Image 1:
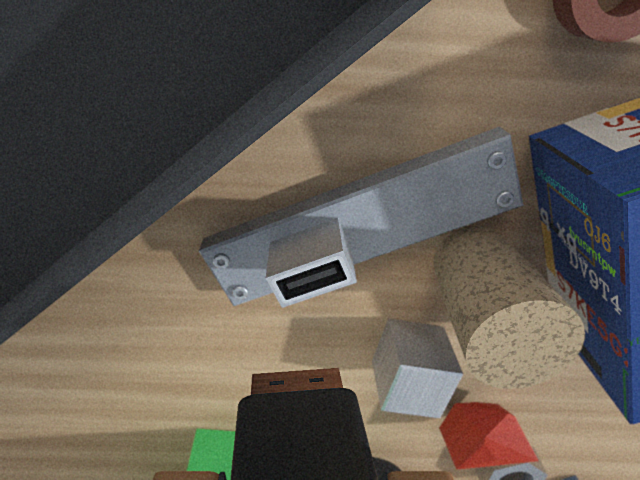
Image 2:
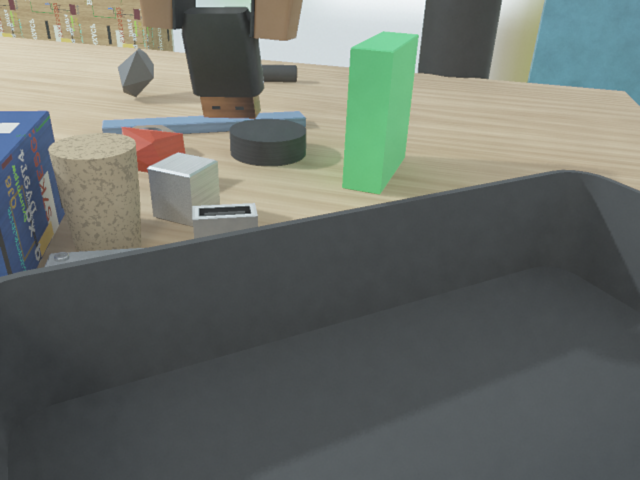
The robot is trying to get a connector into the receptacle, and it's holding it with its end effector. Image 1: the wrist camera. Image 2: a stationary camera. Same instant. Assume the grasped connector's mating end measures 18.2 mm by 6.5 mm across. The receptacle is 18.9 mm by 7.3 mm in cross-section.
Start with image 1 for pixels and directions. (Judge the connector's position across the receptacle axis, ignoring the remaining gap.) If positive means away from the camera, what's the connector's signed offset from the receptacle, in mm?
+1 mm

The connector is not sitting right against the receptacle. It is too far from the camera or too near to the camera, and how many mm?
Too far from the camera, by 1 mm.

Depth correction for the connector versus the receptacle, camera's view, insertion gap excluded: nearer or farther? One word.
nearer

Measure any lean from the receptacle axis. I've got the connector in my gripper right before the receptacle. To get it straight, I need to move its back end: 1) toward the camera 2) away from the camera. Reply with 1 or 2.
2

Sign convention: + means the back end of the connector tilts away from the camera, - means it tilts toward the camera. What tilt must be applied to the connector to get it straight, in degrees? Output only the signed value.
+9

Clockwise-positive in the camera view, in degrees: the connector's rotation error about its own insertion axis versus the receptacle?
21°

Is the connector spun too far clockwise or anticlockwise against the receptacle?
clockwise

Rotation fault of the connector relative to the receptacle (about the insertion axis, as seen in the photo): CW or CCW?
CW

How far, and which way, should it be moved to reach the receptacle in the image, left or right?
4 mm right

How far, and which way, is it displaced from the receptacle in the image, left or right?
4 mm left

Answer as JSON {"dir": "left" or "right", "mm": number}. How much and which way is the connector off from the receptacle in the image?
{"dir": "left", "mm": 4}

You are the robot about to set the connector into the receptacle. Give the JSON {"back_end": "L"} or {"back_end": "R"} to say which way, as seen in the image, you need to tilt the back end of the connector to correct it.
{"back_end": "L"}

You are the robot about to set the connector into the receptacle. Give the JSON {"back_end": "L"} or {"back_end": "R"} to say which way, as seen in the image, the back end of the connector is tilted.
{"back_end": "R"}

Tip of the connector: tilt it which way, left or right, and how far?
4° to the right
